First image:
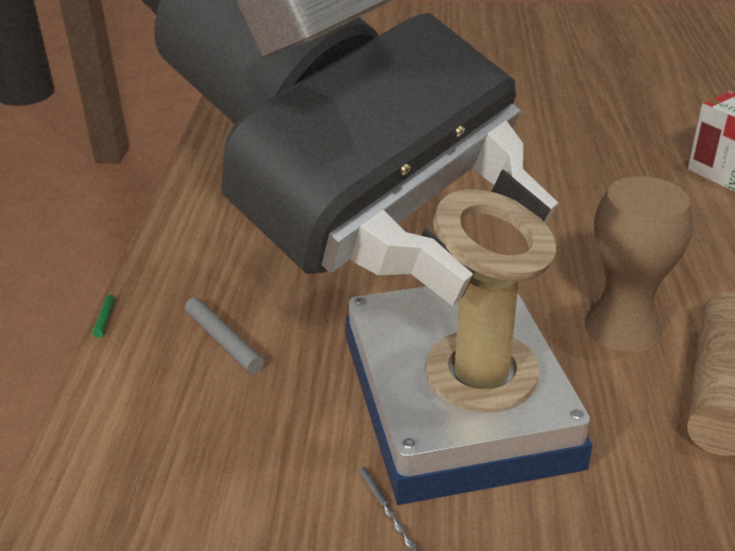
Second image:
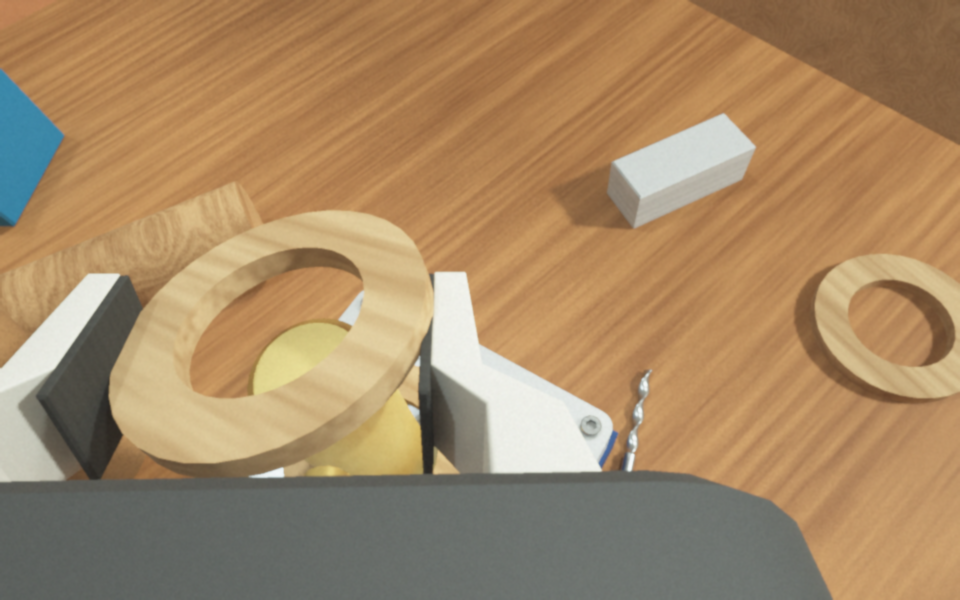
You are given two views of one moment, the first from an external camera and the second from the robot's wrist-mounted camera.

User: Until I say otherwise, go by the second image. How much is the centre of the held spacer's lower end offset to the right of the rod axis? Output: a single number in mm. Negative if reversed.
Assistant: 1

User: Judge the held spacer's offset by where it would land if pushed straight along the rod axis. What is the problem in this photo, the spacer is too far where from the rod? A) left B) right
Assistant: B

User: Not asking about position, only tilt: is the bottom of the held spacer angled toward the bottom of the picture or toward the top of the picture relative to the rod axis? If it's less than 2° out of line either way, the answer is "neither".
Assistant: down

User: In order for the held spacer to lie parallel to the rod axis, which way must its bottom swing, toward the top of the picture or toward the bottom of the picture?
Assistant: up

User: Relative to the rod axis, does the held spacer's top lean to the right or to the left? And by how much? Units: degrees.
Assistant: left, 8°

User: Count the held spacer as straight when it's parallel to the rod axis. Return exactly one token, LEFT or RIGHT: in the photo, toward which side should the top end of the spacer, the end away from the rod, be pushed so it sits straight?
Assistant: RIGHT

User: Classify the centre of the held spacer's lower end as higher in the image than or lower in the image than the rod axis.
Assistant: higher

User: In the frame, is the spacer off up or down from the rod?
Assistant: up

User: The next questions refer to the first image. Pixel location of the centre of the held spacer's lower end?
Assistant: (492, 238)

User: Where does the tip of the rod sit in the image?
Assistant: (490, 267)

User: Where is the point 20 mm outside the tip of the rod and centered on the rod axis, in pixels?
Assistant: (493, 227)

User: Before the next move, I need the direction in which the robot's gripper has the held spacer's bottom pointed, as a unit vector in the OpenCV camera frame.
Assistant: [-0.26, 0.72, 0.64]

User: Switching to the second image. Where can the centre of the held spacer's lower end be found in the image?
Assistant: (282, 334)

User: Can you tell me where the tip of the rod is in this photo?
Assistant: (309, 373)

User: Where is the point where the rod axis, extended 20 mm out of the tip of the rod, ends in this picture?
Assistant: (266, 326)

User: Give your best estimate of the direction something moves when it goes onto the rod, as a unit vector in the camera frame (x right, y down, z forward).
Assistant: [0.09, 0.48, 0.87]

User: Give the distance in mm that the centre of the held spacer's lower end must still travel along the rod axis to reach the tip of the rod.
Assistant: 16 mm

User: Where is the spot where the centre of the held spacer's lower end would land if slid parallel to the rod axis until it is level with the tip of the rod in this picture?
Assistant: (313, 370)

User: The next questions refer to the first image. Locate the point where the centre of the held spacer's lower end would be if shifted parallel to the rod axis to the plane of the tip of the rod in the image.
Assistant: (490, 268)

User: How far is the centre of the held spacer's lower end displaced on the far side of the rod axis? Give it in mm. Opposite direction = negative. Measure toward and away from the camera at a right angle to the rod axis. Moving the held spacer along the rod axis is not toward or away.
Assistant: -1

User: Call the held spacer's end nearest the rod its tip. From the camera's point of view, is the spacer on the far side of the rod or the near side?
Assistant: The near side

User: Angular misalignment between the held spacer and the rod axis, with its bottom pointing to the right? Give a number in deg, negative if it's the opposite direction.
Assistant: -17

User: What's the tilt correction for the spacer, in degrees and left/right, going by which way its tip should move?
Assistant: 17° right
